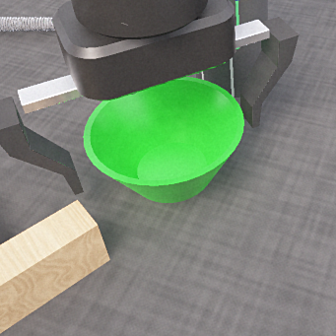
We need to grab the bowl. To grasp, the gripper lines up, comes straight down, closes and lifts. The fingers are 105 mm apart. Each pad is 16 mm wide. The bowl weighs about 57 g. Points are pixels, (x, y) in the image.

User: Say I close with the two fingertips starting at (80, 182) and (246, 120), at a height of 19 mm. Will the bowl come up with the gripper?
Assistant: Yes.
